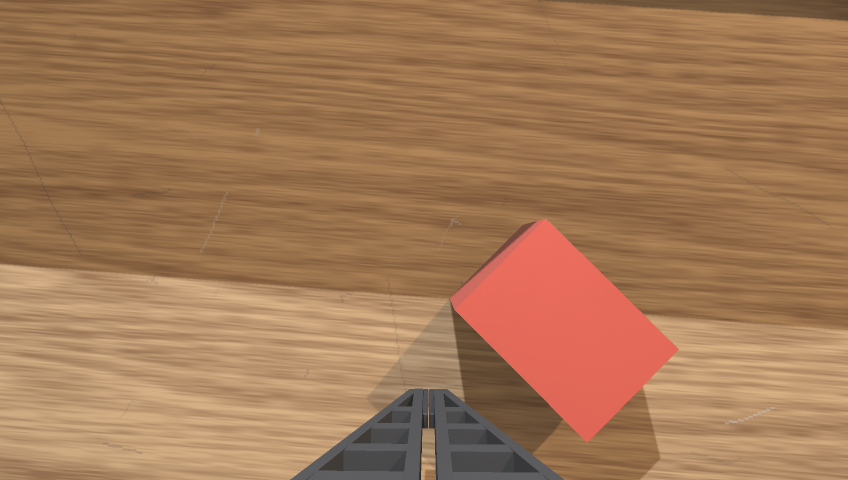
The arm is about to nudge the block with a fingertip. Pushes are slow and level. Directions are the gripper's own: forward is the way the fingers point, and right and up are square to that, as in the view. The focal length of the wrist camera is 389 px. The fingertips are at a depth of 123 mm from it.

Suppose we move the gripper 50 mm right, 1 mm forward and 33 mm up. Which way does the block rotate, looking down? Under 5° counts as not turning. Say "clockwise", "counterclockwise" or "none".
clockwise

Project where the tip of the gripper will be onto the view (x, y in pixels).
(587, 291)

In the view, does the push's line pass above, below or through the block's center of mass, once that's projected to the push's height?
Above it
